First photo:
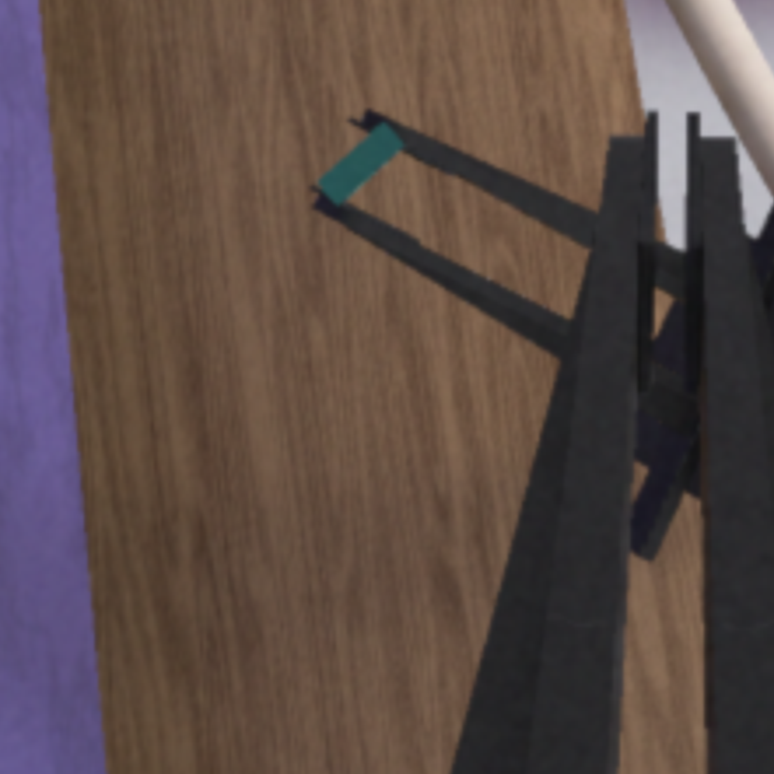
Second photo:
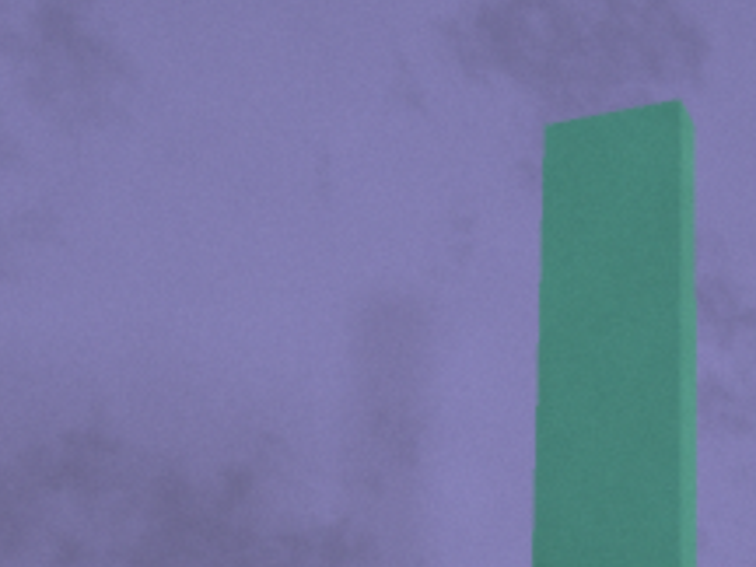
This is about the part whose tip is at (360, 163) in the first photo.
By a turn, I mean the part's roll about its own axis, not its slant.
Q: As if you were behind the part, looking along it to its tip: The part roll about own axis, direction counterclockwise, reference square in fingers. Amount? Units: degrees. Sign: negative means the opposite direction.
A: 19.5
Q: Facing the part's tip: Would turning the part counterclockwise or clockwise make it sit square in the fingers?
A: counterclockwise
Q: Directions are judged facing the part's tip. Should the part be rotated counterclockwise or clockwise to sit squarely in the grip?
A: counterclockwise
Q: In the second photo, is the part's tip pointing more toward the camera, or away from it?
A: away
